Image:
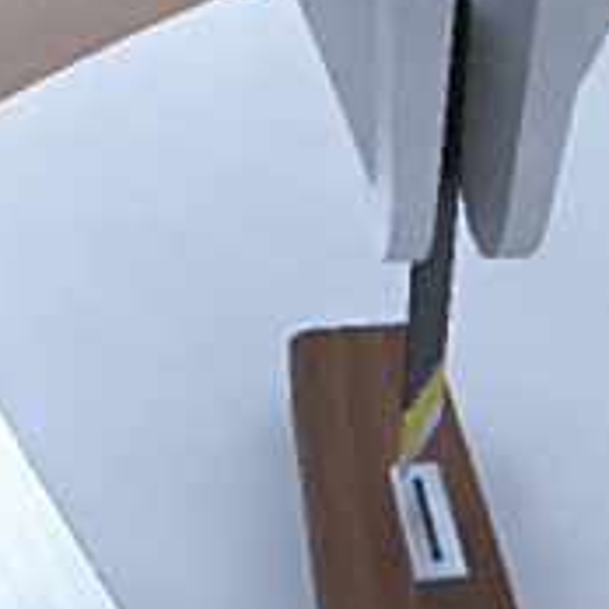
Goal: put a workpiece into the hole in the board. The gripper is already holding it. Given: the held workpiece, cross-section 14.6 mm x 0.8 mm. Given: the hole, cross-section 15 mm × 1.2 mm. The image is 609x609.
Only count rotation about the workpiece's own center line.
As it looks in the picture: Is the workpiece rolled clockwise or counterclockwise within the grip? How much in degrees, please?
31 degrees clockwise
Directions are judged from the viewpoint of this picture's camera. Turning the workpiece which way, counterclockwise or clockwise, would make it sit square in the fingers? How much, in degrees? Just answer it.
31 degrees counterclockwise
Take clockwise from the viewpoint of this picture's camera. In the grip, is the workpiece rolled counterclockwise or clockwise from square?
clockwise
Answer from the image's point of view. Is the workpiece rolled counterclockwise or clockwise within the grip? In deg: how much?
31 degrees clockwise
